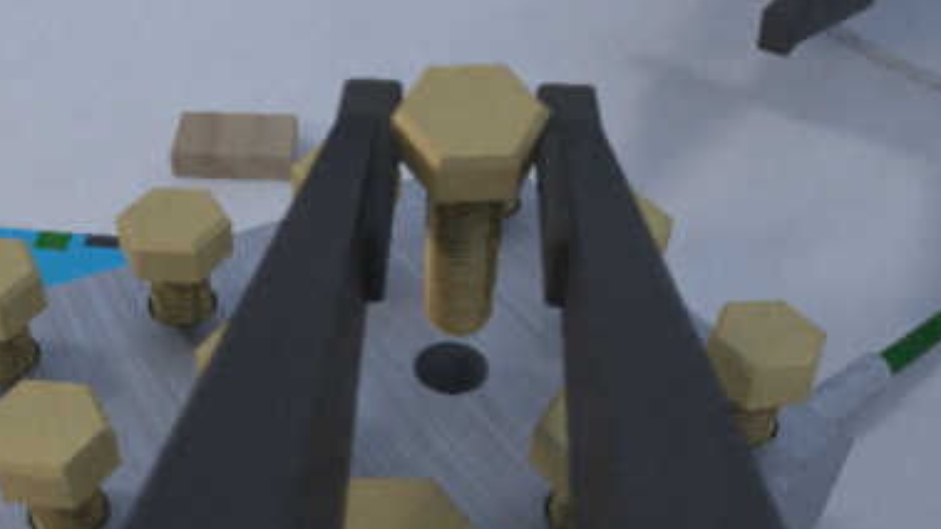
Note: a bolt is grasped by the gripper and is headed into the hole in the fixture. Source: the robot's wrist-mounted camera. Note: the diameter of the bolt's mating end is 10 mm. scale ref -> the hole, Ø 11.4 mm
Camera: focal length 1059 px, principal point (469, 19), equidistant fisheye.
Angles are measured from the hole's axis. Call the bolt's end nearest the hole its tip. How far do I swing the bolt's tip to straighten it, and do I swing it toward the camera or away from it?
17°, toward the camera
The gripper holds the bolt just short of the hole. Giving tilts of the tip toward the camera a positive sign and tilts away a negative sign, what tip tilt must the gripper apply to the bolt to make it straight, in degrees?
+17°
